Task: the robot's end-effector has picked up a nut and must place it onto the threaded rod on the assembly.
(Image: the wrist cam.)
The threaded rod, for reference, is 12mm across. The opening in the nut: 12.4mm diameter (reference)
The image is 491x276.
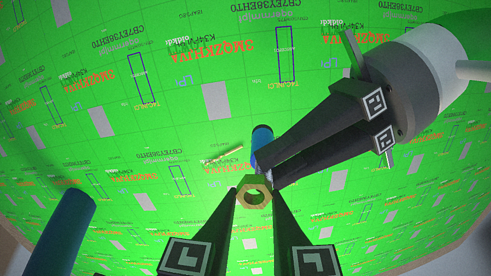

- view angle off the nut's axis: 37.4°
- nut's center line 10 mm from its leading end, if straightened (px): (254, 197)
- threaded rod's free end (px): (263, 186)

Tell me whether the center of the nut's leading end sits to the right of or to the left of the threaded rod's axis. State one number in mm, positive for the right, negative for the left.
-5.7

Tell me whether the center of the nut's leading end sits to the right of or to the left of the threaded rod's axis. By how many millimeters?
5.7 mm left
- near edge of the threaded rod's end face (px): (263, 179)
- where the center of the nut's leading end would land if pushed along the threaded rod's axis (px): (254, 186)
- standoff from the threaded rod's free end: 0.4 mm
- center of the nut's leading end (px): (254, 186)
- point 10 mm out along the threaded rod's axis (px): (263, 196)
